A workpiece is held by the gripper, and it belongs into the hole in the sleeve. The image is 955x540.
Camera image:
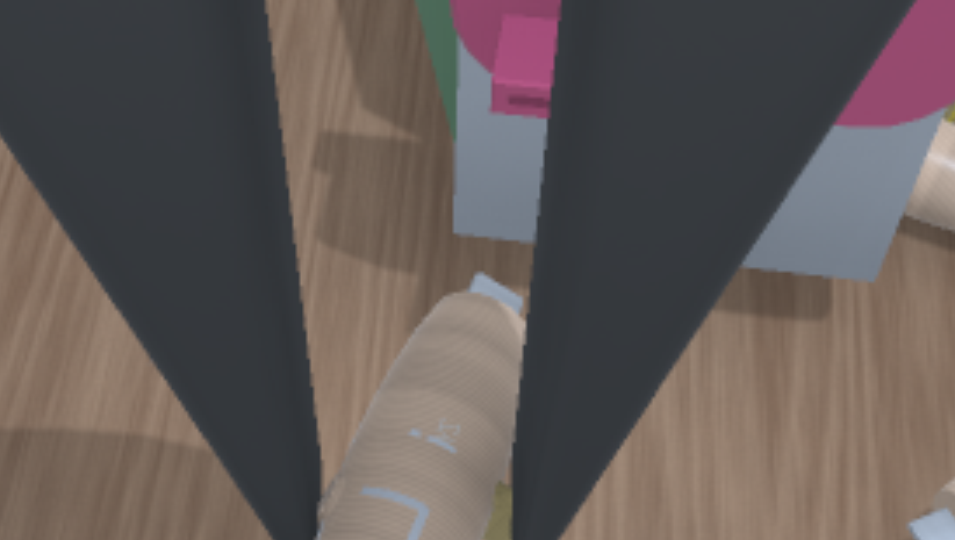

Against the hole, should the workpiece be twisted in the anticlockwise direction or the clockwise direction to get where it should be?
anticlockwise

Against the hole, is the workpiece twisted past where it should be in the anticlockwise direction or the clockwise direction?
clockwise

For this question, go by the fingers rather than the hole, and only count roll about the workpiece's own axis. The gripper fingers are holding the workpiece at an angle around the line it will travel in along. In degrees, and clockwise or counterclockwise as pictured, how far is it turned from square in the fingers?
26 degrees, clockwise

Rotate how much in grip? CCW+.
+26°

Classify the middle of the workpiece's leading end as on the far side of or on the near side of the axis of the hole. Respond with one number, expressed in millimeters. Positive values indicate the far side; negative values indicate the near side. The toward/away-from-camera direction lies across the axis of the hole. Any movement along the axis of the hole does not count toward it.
-3.4

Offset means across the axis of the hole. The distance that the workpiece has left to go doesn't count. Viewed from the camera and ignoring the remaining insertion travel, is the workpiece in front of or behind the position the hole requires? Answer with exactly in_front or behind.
in_front

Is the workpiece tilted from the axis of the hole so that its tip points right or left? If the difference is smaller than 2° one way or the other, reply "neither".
Right

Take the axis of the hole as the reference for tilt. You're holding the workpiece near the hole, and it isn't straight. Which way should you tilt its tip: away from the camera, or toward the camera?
toward

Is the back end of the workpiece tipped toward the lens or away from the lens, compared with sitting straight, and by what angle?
Toward the lens, 3°
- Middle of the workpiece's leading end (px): (499, 287)
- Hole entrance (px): (533, 102)
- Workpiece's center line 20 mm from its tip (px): (440, 433)
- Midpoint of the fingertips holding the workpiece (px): (416, 515)
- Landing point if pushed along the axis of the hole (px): (535, 78)
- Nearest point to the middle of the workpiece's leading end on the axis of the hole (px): (499, 309)
